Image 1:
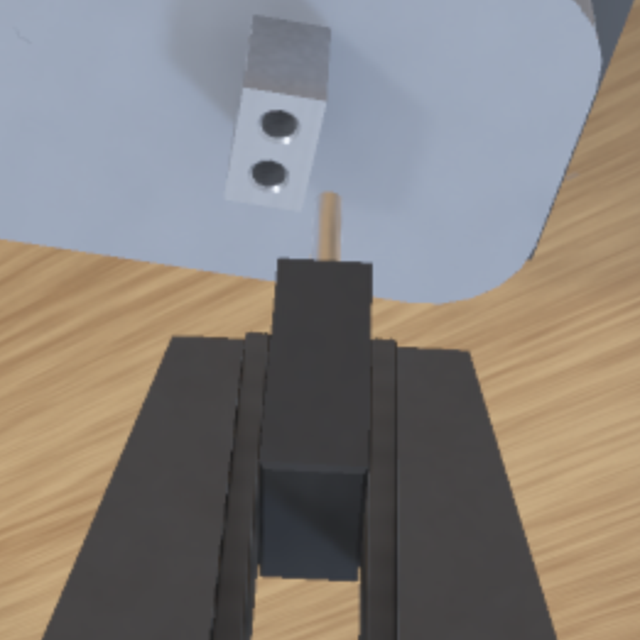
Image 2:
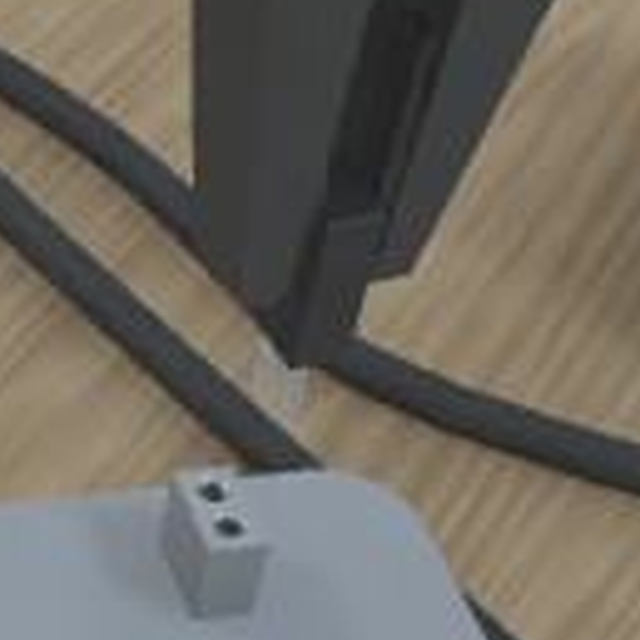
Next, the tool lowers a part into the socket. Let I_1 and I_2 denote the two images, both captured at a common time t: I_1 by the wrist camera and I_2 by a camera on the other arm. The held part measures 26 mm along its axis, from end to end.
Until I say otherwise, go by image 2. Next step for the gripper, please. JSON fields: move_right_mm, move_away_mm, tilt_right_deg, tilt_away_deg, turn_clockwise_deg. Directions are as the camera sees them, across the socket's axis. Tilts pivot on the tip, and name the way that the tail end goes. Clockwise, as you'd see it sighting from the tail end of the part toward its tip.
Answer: {"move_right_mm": -2.3, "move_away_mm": -4.5, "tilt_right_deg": 0, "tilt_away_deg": 0, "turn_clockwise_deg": 8}
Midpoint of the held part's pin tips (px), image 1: [327, 228]
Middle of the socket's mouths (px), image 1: [273, 152]
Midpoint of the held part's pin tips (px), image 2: [272, 400]
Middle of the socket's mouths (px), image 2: [221, 507]
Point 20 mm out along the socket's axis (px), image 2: [259, 352]
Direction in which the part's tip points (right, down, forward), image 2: [-0.10, 0.66, 0.74]
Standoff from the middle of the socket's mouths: 11.0 mm
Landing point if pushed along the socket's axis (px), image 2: [251, 483]
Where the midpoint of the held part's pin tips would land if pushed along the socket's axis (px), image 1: [332, 132]
